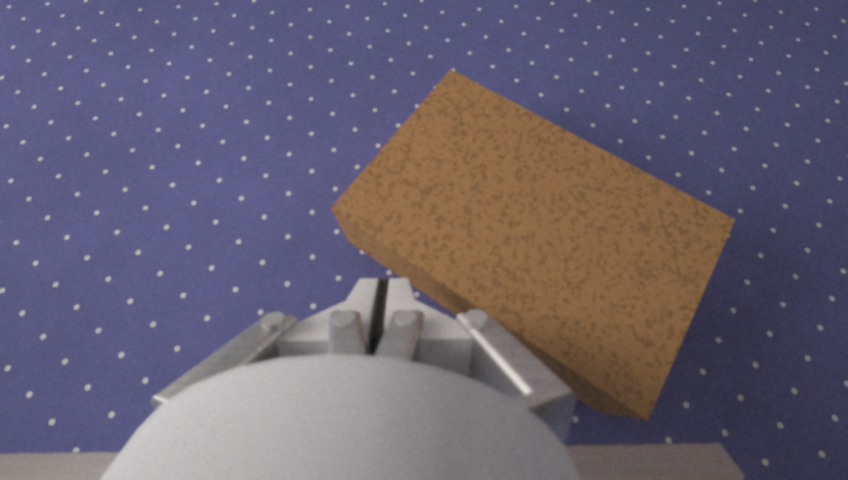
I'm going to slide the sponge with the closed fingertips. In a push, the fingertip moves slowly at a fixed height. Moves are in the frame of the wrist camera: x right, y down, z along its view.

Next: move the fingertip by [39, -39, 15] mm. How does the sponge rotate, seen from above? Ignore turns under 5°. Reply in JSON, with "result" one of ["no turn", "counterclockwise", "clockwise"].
{"result": "clockwise"}
